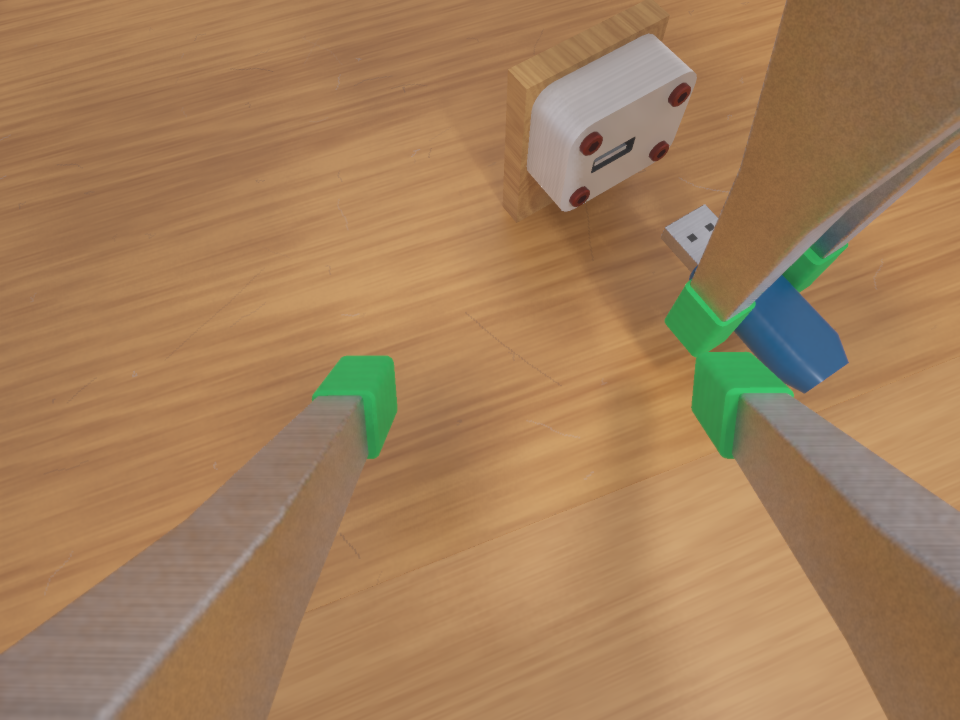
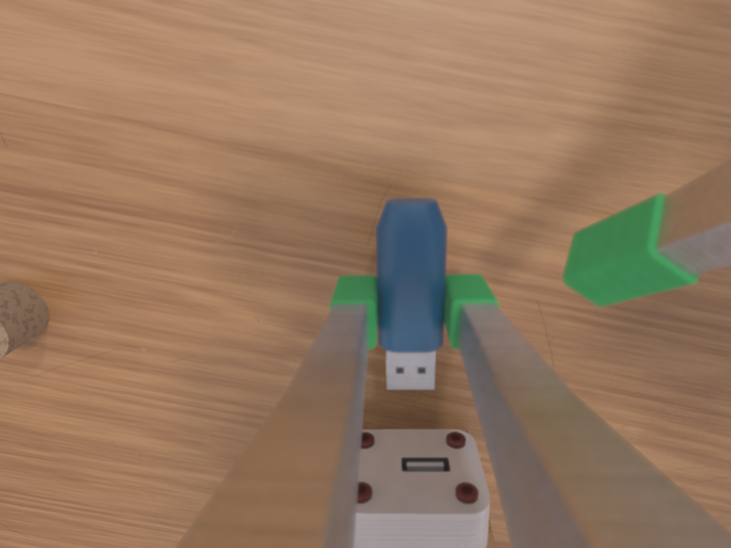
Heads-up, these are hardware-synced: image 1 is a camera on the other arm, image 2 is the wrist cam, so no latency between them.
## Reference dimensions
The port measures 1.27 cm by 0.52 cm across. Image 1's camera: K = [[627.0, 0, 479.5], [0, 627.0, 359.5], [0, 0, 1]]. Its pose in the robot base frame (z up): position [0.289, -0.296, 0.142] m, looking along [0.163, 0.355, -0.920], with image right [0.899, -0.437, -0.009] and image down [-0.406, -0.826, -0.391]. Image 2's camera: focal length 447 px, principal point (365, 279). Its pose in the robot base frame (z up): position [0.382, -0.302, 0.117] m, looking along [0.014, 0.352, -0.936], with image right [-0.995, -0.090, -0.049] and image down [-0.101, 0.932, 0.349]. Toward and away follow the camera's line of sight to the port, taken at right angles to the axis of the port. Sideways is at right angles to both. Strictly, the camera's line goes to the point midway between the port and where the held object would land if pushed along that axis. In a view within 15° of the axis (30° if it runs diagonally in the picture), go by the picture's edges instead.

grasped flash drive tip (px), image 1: (682, 220)
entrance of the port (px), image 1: (613, 155)
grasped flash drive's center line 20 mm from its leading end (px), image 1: (739, 283)
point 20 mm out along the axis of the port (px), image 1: (667, 212)
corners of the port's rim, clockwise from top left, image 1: (593, 159), (636, 135), (631, 150), (590, 174)
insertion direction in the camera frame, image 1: [-0.55, -0.76, 0.33]
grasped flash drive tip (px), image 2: (410, 385)
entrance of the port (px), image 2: (425, 464)
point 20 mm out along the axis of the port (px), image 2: (425, 400)
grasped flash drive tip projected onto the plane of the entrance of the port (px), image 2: (411, 455)
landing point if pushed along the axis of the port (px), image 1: (622, 158)
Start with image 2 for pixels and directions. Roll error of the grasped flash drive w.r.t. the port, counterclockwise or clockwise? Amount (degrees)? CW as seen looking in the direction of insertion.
0°
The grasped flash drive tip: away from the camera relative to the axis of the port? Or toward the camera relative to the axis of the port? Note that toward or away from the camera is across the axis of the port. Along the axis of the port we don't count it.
away
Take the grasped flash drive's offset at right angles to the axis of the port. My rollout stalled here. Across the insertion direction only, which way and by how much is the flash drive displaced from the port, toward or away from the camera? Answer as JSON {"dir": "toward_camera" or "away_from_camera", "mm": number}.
{"dir": "away_from_camera", "mm": 3.2}
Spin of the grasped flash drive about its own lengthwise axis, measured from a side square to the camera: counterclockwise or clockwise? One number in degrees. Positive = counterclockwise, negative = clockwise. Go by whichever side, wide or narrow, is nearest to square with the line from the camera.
+3
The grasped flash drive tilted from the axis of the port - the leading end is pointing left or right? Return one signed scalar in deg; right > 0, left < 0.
-1
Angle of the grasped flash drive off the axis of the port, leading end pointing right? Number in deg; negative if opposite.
-1
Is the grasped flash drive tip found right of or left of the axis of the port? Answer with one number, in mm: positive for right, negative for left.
-3.8
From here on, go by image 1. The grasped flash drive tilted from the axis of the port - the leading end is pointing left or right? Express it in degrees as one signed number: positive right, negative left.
+1
